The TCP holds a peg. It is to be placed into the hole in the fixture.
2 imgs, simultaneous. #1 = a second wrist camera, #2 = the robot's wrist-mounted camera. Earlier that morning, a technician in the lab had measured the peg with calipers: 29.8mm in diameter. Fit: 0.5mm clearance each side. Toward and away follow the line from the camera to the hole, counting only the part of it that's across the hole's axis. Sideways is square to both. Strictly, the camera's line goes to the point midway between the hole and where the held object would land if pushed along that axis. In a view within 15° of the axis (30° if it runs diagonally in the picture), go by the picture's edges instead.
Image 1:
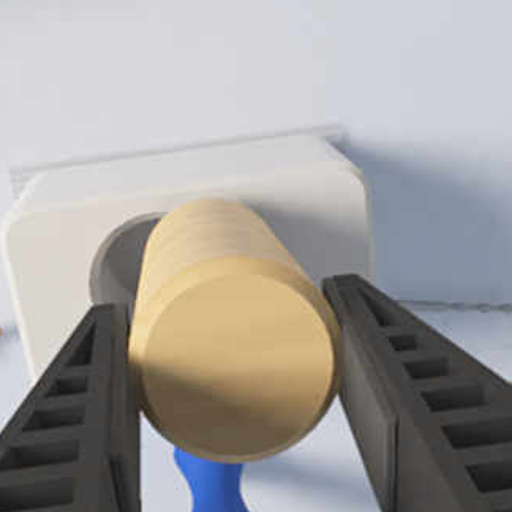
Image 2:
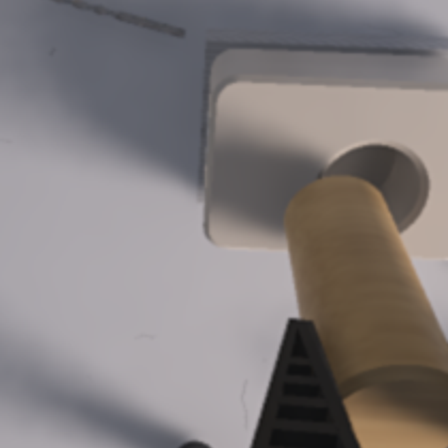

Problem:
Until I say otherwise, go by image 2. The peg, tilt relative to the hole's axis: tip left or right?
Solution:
Right
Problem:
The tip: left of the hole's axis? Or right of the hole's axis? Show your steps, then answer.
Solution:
Tip at (333, 215), hole at (370, 194)
Gap along the axis ≈ 5.3 mm
Pushed straight in, it lands at (330, 208)
Its miss has a component of 41.8 px left
Scale that way ≈ 3.41 px/mm
Offset = 41.8 / 3.41 = 12.3 mm
=> Left
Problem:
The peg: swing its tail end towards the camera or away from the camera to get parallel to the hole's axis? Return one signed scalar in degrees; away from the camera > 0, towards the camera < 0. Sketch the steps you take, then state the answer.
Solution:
Tip at (333, 215)
50 mm back along its center line: (368, 333)
If it were straight, that would be at (373, 313)
The difference has a component of 18.1 px away from the camera
At about 3.57 px/mm, that's 18.1 / 3.57 = 5.1 mm
Its tail end leans asin(5.1 / 50) = 6° that way, so its tip points towards the camera
=> -6
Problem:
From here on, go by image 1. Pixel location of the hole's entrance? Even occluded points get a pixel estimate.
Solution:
(165, 284)
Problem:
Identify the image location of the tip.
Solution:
(211, 263)
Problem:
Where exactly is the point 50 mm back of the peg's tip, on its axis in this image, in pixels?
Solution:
(226, 319)
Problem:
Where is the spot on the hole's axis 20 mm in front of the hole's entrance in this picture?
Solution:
(166, 316)
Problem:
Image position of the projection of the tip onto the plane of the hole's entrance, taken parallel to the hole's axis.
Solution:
(210, 256)
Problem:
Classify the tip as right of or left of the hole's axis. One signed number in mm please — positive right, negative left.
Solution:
11.0
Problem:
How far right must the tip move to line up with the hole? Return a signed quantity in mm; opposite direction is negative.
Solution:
-11.0
